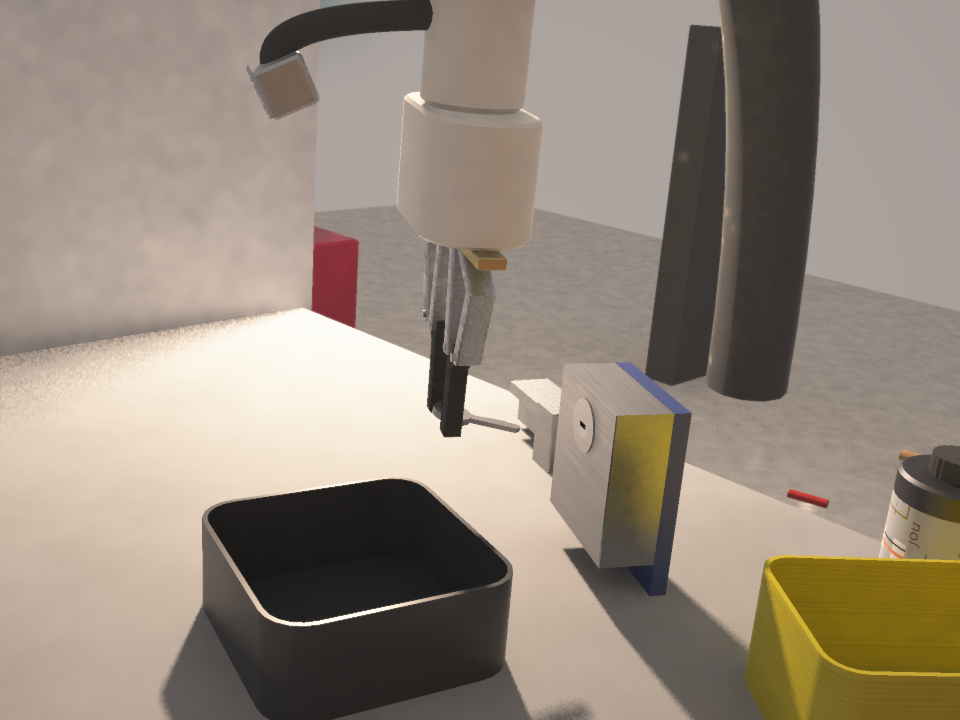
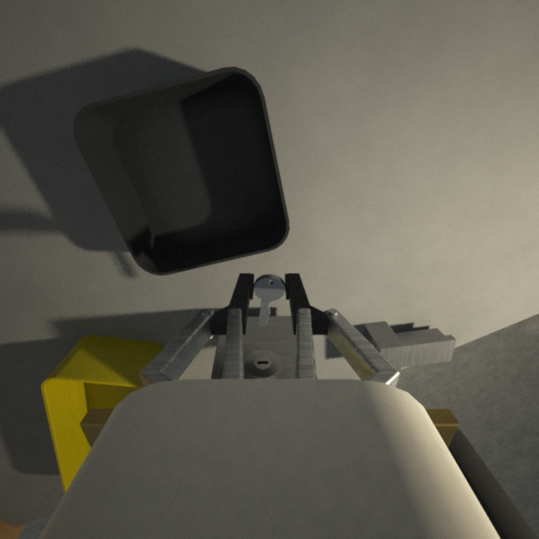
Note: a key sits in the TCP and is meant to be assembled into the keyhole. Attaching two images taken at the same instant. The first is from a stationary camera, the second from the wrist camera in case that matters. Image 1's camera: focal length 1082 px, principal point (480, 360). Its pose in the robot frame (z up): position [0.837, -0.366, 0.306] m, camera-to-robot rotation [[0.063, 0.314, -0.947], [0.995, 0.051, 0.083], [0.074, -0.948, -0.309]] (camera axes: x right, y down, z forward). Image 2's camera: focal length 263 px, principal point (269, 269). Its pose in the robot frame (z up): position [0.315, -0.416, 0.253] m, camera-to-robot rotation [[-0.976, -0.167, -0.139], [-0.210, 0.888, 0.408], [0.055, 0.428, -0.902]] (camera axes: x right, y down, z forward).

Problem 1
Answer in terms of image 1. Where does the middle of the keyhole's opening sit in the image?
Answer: (582, 425)
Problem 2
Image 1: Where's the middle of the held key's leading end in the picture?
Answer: (519, 428)
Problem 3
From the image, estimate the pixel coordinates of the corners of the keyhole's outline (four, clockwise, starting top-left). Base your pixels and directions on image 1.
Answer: (580, 419), (585, 425), (585, 430), (579, 424)
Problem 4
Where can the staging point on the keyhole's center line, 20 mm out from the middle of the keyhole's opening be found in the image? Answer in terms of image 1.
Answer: (549, 426)
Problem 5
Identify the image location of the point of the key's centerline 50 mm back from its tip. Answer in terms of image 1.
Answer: (433, 409)
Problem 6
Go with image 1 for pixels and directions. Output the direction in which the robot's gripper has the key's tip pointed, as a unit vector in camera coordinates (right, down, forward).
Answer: [0.94, 0.23, 0.24]
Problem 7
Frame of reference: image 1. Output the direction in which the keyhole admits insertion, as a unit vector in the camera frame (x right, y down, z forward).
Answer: [0.96, -0.01, 0.27]
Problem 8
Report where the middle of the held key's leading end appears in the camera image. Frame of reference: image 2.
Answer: (263, 325)
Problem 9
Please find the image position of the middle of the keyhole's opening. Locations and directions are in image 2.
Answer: (262, 362)
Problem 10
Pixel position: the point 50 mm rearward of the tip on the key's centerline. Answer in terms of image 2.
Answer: (271, 276)
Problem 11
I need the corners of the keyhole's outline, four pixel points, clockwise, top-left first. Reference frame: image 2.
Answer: (257, 361), (268, 361), (268, 363), (257, 364)
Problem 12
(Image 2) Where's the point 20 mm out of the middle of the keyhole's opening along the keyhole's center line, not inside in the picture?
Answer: (262, 343)
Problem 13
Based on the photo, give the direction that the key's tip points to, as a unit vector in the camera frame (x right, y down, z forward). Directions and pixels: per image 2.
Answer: [-0.12, 0.79, 0.61]
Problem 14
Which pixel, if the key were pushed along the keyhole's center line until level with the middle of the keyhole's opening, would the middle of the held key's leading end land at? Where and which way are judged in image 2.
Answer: (263, 361)
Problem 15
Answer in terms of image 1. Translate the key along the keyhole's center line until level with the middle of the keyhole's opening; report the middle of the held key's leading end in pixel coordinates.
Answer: (582, 426)
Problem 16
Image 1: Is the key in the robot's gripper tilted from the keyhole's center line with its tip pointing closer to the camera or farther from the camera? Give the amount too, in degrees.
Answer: 0°
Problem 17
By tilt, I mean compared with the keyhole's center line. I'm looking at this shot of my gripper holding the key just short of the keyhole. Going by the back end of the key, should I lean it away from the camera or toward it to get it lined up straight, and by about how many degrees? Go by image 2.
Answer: Away from the camera, 13°
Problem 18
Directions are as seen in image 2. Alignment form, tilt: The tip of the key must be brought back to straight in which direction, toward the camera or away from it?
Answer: The tip must be brought back 13° toward the camera.
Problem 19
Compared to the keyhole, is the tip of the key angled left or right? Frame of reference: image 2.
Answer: Left.
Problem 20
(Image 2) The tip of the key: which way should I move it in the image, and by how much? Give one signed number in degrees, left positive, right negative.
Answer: -6°
